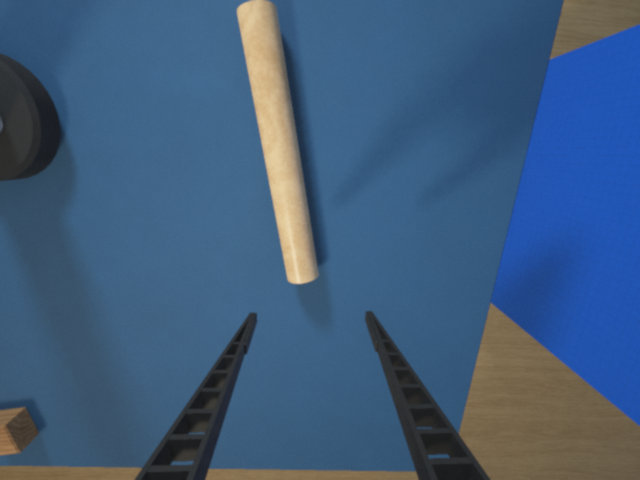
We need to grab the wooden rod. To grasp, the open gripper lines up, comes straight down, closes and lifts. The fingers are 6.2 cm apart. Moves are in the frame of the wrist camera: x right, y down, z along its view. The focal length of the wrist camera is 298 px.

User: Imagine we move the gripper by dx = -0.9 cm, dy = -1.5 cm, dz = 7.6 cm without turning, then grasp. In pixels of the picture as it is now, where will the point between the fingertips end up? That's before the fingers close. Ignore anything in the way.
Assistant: (303, 274)

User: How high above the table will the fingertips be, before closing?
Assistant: 1.5 cm

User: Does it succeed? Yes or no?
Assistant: Yes

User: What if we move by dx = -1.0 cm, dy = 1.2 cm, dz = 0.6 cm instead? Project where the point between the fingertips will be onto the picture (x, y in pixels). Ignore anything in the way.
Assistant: (294, 333)

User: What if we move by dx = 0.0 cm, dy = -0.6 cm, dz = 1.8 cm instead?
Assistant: (312, 299)

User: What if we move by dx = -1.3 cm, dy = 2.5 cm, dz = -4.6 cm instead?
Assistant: (277, 403)
